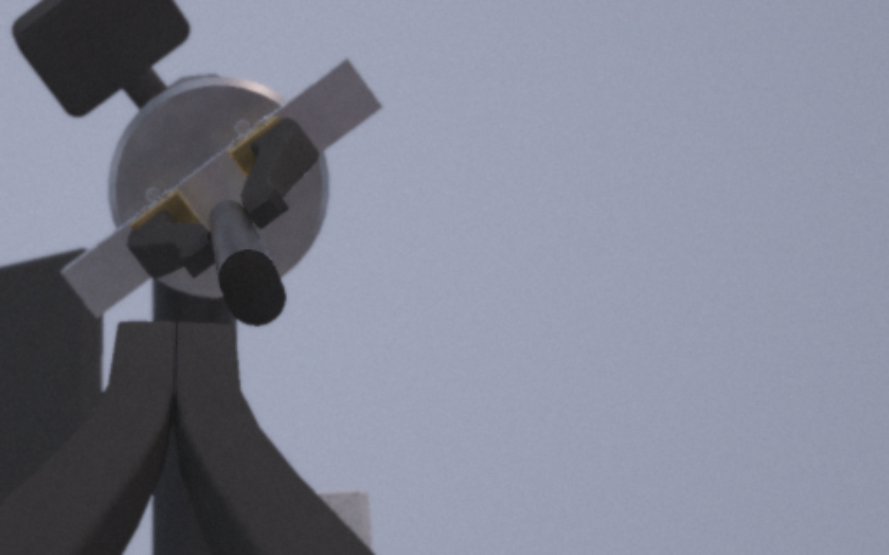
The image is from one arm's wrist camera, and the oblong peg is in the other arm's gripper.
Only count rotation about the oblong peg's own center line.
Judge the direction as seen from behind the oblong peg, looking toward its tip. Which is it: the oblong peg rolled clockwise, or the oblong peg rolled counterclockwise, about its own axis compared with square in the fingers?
counterclockwise
